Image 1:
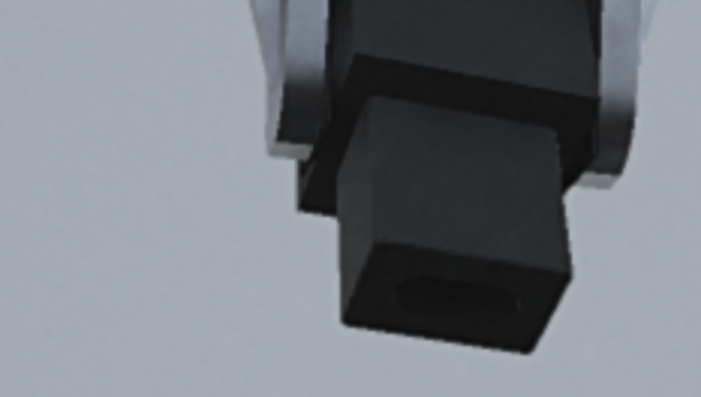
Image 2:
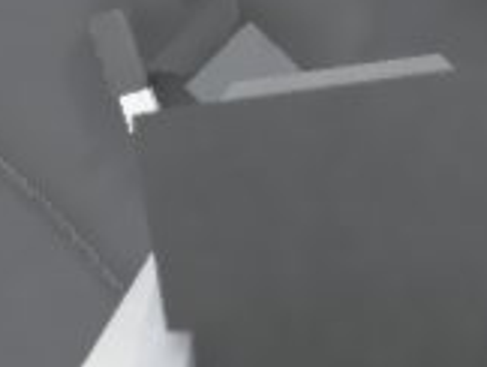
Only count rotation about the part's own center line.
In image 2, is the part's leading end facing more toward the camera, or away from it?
away
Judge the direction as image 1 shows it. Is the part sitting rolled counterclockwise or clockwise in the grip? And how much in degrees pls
clockwise, 6°
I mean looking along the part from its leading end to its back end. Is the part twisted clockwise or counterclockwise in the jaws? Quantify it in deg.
clockwise, 6°
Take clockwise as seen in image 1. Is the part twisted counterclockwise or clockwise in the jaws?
clockwise
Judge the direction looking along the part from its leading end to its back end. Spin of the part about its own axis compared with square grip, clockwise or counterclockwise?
clockwise
